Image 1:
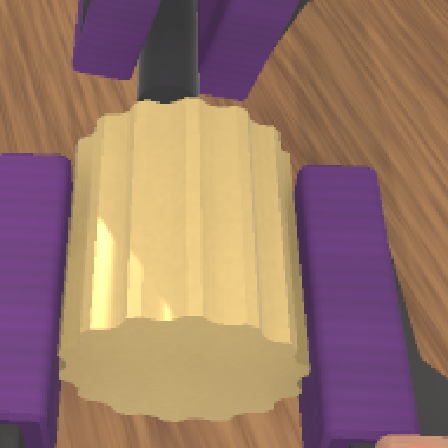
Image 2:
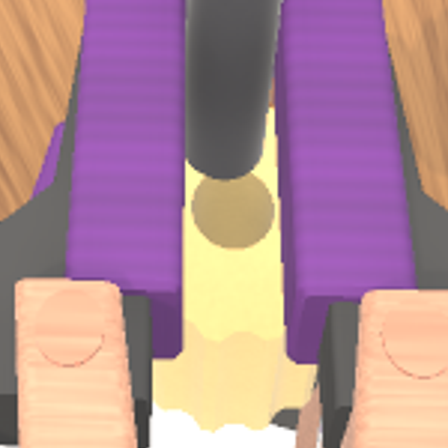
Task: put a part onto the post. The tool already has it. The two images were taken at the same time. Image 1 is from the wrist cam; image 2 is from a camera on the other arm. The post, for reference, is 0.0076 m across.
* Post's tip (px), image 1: x=167, y=106
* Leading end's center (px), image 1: x=181, y=163
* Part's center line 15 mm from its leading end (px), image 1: x=181, y=287
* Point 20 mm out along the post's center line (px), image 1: x=165, y=249
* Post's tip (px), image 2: x=222, y=141
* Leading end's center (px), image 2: x=232, y=207
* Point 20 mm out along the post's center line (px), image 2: x=212, y=255
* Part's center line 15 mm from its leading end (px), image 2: x=228, y=274
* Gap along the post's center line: 9.1 mm
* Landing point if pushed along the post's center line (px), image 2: x=238, y=152
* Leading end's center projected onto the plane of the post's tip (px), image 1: x=181, y=103
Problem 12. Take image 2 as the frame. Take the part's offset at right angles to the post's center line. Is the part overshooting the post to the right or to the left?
right
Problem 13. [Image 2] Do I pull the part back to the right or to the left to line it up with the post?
left
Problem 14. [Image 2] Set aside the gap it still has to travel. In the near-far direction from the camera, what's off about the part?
It's too near the camera.
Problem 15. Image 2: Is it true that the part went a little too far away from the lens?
No
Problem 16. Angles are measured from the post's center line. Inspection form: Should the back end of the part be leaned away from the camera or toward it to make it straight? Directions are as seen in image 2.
The back end should be leaned 5° toward the camera.
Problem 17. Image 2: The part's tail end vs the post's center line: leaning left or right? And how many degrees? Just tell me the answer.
1° right
